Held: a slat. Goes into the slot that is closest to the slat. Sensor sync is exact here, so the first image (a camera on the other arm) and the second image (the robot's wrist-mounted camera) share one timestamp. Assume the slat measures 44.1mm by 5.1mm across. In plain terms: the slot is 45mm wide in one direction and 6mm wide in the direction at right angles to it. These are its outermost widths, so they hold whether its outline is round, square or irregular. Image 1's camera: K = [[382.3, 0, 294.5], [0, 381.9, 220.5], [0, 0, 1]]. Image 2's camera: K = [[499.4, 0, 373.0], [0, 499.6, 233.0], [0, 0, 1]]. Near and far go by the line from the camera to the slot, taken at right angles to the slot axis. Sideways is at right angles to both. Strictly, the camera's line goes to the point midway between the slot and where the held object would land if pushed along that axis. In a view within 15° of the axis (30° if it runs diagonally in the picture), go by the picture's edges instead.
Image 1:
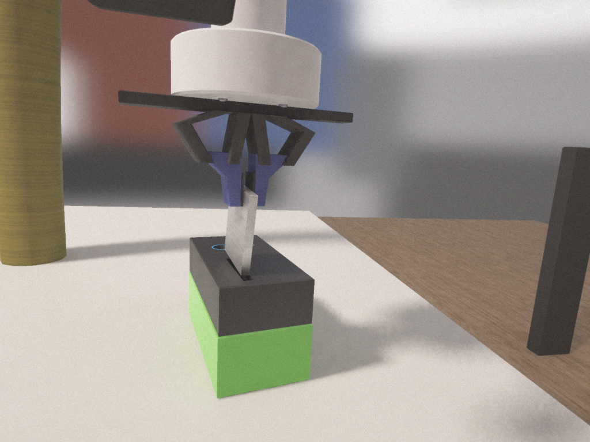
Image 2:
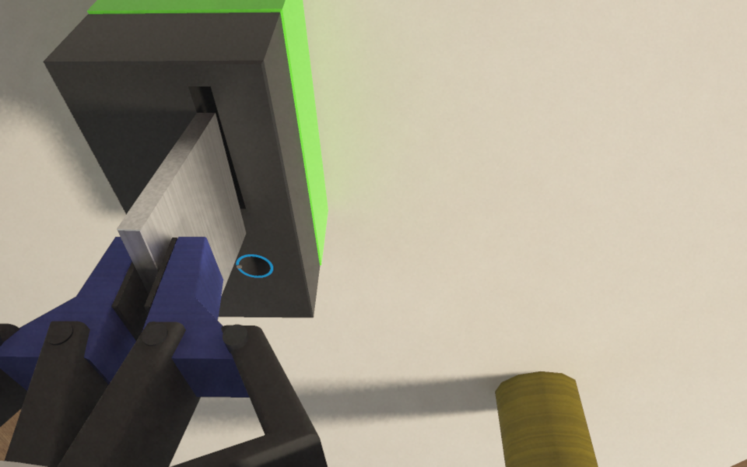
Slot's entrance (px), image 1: (238, 268)
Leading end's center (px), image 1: (235, 261)
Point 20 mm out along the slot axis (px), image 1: (239, 237)
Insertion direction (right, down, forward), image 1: [-0.05, 0.98, 0.19]
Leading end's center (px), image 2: (224, 178)
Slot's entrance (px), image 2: (220, 154)
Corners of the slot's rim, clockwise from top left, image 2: (188, 86), (210, 86), (246, 208), (228, 208)
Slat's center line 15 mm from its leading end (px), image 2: (208, 209)
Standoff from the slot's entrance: 2.3 mm
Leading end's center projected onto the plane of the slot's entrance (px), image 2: (225, 173)
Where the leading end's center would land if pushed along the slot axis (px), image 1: (235, 265)

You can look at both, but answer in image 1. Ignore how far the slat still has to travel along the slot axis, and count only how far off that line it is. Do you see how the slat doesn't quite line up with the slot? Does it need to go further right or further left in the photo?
It needs to go further right.

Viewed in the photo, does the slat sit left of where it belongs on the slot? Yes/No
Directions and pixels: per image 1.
Yes

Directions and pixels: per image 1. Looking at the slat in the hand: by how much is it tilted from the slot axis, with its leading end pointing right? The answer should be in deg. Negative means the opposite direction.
-4

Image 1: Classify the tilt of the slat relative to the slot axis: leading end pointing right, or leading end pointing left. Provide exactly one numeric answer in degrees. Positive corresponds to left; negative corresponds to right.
4

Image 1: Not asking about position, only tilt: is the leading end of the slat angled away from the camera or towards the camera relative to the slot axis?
Away

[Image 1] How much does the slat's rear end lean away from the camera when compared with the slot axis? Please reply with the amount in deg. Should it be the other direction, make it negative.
-4

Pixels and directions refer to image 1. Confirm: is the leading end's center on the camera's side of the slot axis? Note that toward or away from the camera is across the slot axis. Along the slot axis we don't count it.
No

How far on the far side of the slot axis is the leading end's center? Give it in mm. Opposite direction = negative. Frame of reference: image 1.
7.1

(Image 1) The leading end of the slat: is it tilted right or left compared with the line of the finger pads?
Left
